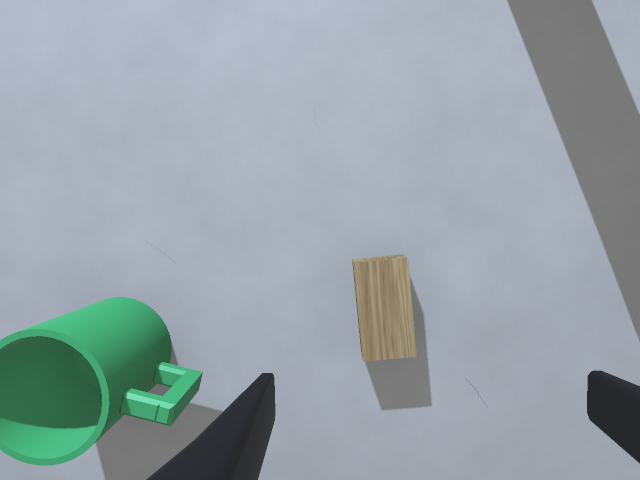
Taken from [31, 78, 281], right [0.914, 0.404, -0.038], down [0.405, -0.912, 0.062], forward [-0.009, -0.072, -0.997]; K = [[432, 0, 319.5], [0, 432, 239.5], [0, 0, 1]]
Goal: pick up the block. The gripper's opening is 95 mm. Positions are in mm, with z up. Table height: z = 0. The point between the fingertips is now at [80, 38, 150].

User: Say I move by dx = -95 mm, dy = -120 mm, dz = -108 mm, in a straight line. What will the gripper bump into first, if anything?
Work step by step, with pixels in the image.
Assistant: Path of the gripper's tip: [428, 395] to [151, 433]
Height above the table: 150 mm to 41 mm
After 124 mm, a finger hits the mug at [107, 414].
Answer: The mug

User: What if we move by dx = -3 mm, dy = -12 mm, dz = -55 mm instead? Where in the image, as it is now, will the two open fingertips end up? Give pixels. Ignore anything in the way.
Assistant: [276, 364] and [494, 362]

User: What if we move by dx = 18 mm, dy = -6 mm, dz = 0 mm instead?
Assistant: [320, 438] and [632, 437]
